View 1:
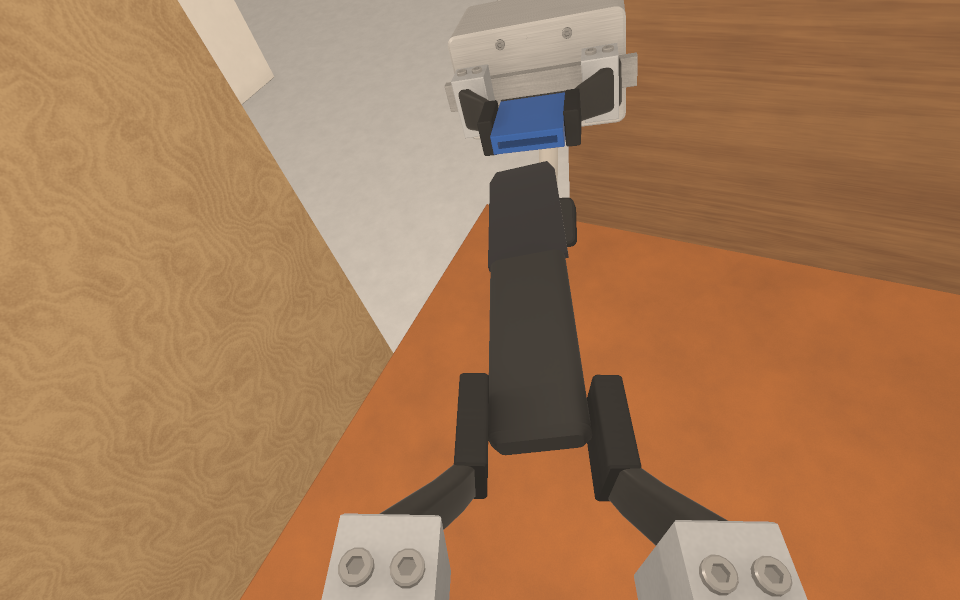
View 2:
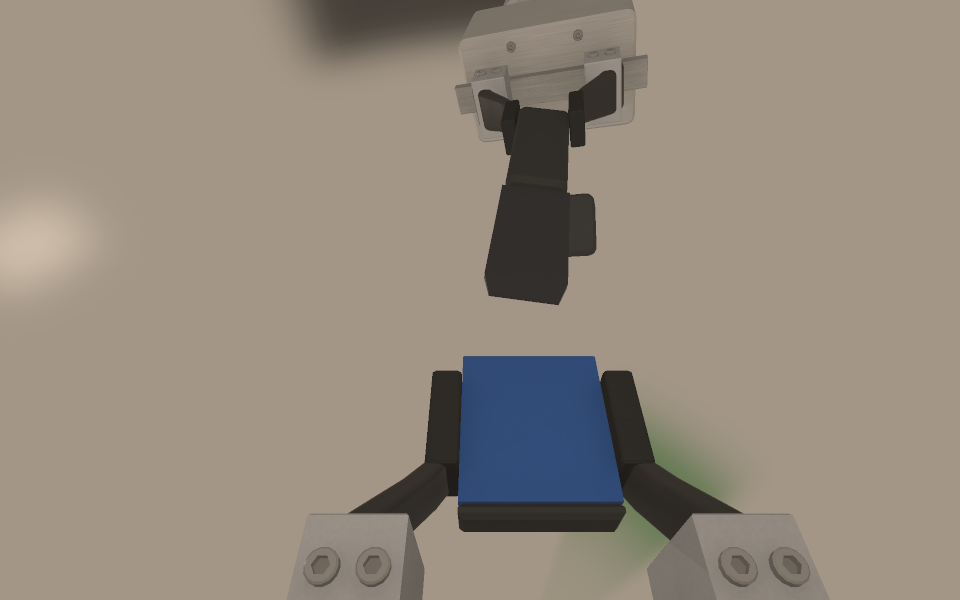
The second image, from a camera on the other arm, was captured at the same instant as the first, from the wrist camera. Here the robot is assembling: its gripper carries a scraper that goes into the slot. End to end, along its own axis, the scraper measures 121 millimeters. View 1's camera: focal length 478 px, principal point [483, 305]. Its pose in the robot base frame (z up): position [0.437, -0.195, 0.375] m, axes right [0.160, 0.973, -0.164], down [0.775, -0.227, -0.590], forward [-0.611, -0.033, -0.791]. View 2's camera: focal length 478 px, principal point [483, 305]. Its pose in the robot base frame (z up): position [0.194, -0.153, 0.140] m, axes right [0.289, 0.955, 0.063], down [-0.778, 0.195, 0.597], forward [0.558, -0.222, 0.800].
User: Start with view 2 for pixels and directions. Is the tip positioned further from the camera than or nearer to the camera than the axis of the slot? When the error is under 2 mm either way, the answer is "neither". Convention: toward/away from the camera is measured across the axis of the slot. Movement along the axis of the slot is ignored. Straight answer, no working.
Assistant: Further
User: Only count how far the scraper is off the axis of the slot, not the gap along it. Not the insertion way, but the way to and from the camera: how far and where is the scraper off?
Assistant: 3 mm too far from the camera
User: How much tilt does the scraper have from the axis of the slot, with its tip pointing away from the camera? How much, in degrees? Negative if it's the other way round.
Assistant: -0.9
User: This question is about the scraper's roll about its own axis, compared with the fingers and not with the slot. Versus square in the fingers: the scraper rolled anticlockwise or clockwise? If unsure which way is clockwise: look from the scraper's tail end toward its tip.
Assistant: Anticlockwise
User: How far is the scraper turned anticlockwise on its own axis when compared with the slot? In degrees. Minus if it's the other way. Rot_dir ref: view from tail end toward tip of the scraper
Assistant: +2.9
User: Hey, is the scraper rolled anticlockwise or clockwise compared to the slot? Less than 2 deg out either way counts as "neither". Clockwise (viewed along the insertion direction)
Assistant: Anticlockwise
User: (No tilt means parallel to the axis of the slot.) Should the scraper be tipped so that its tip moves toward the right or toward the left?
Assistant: Its tip should move toward the right.
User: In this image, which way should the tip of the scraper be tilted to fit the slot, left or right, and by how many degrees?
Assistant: Right, 7.8 degrees
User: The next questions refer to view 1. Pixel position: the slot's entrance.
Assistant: [527, 142]
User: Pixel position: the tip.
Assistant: [521, 167]
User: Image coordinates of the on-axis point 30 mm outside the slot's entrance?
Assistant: [520, 179]
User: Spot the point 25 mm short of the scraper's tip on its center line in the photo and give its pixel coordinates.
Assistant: [523, 203]
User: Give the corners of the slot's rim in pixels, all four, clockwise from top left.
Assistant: [497, 142], [557, 135], [557, 142], [498, 149]
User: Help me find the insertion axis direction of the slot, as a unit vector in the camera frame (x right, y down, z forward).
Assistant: [0.15, -0.73, 0.67]
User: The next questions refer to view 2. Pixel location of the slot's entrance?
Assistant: [527, 365]
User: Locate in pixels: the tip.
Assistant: [523, 299]
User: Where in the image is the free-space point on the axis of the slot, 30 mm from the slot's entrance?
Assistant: [521, 283]
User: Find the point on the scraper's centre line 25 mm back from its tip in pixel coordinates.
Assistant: [529, 246]
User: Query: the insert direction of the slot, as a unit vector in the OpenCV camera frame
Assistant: [0.00, 0.72, -0.69]
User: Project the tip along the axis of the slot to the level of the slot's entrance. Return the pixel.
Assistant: [529, 373]
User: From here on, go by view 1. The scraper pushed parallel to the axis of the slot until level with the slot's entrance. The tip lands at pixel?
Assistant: [527, 135]
